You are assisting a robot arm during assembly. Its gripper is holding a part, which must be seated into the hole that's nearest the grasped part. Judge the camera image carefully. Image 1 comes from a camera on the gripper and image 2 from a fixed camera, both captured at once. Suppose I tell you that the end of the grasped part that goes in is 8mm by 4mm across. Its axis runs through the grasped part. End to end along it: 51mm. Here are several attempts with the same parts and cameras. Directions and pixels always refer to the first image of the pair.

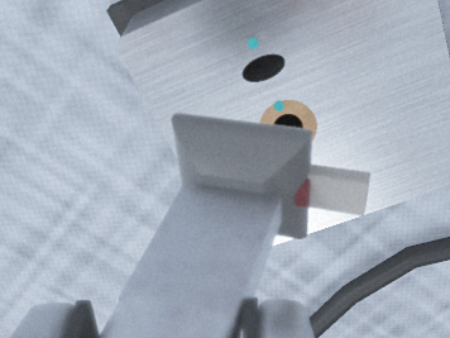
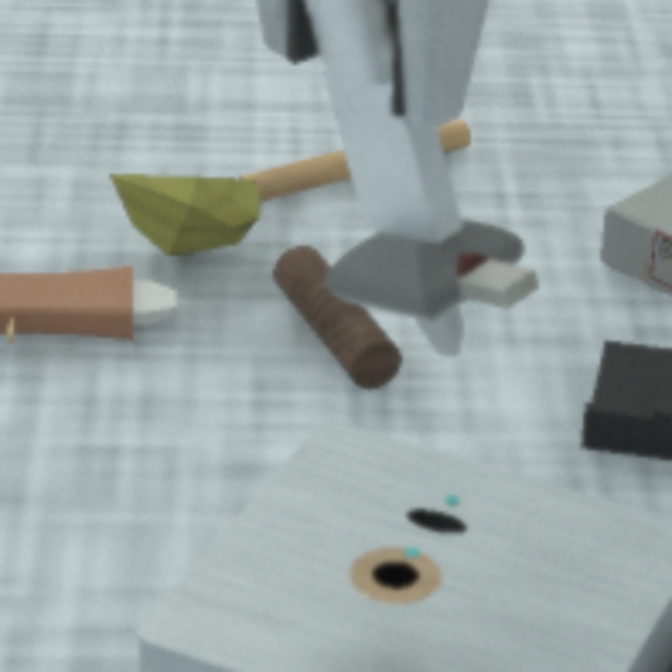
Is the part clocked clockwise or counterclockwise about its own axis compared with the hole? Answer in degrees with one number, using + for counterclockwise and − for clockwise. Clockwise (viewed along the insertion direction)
-22
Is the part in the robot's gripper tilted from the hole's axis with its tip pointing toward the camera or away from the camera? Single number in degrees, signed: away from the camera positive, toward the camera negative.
-8
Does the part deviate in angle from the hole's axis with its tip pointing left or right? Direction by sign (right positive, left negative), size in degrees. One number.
16

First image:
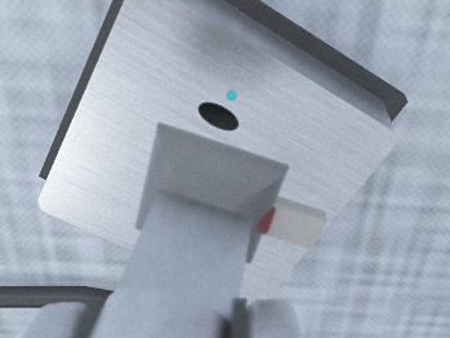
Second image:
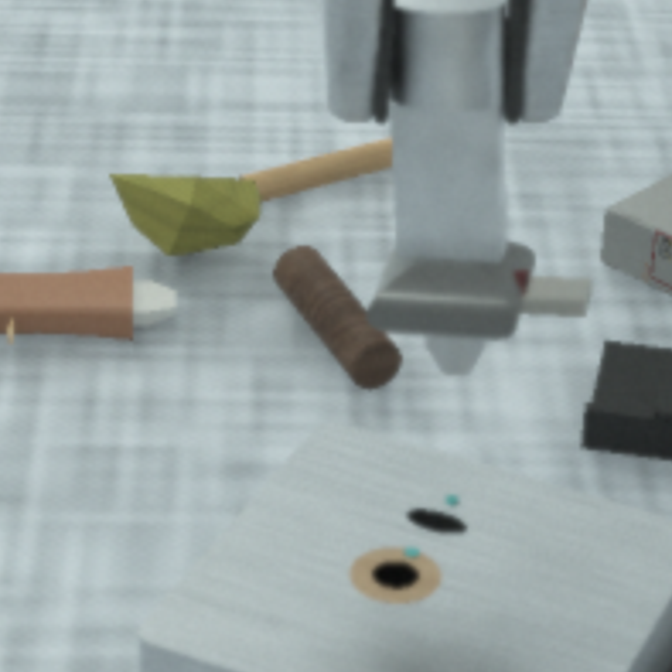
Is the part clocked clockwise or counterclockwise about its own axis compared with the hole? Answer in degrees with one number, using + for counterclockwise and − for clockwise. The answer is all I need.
14
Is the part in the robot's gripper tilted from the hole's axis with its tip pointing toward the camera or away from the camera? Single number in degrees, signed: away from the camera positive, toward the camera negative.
2
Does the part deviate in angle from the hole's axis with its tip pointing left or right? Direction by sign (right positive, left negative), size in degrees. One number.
5

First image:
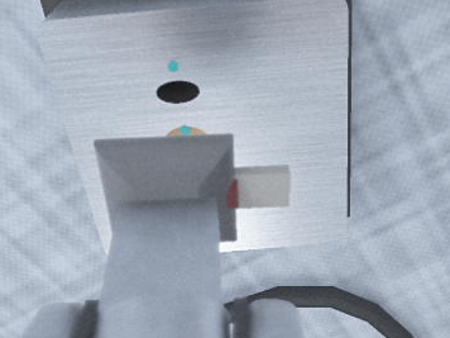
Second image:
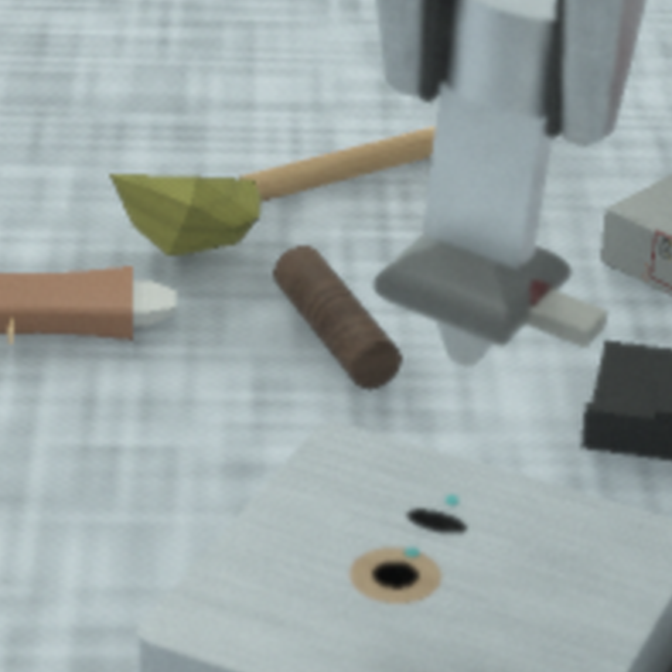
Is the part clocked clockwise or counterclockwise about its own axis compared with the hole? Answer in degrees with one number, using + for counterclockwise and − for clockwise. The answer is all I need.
-4
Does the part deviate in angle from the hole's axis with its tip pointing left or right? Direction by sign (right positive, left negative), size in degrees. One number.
-4

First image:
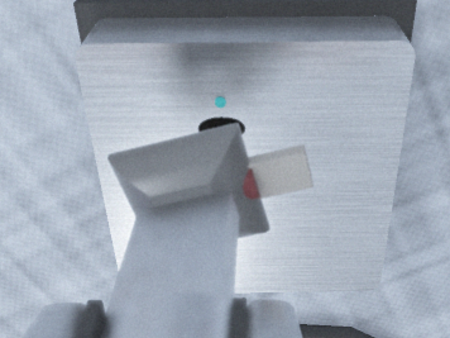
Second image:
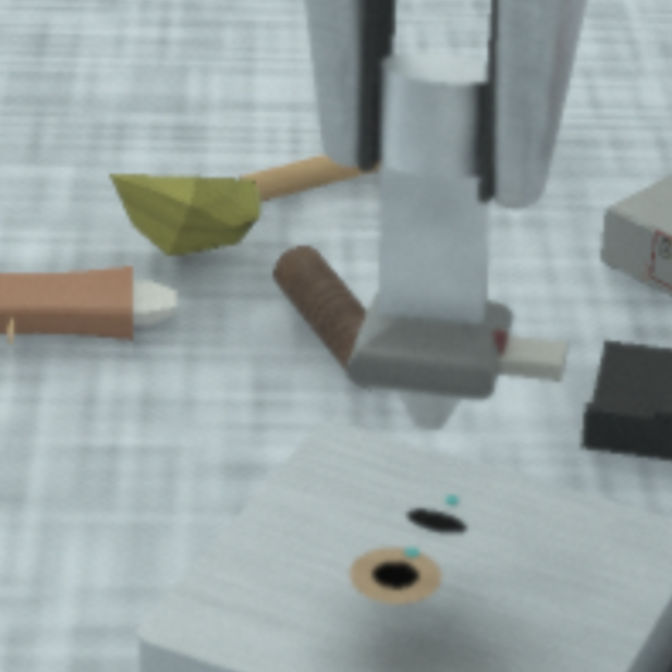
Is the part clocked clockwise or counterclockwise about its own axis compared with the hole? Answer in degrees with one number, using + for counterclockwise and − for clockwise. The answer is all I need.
14
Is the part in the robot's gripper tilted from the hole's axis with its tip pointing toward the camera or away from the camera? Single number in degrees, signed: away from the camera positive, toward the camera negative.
-1
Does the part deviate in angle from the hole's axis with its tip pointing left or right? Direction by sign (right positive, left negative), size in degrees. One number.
1
